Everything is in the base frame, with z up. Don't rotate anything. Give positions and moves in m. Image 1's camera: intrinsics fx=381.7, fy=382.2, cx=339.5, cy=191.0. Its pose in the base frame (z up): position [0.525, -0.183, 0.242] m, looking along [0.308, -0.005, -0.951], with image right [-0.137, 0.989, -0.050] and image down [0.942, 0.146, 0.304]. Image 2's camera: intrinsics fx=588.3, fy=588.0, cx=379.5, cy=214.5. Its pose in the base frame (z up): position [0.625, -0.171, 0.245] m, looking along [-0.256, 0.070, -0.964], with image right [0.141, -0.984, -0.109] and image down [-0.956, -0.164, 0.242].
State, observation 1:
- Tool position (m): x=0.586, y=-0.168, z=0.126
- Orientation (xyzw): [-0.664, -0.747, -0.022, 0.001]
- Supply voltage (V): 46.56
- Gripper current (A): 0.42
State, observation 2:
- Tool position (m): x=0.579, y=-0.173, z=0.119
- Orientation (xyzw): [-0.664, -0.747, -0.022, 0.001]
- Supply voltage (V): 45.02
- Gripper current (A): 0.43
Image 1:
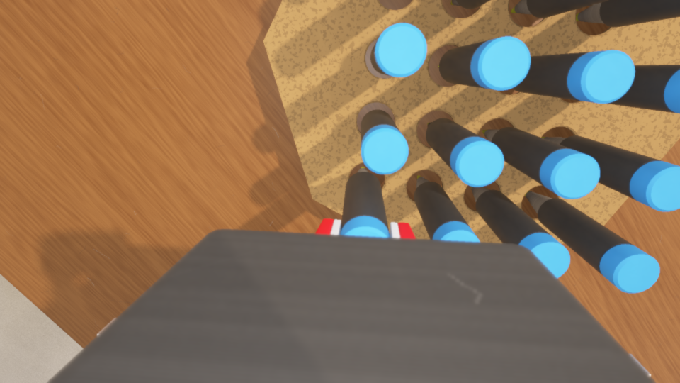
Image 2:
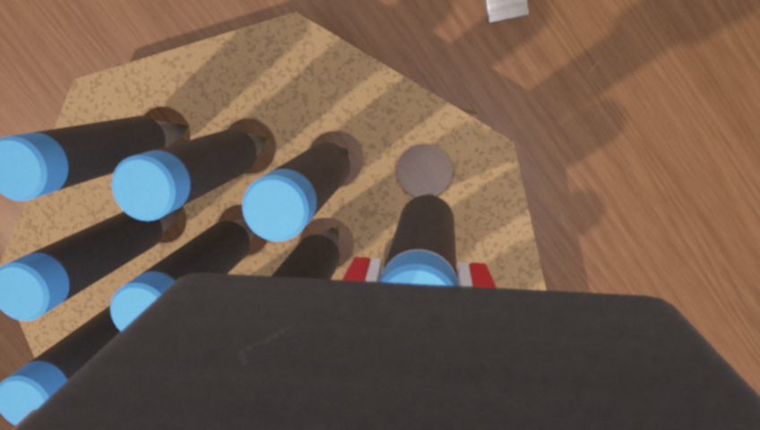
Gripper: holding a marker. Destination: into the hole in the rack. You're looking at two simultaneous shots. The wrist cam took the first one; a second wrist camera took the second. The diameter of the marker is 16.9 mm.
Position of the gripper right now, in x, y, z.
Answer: x=0.579, y=-0.173, z=0.119
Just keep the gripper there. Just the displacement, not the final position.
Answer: x=0.000, y=0.000, z=0.000
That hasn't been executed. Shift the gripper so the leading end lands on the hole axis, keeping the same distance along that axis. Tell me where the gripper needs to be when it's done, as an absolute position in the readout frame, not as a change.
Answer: x=0.587, y=-0.169, z=0.119
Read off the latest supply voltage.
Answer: 45.02 V
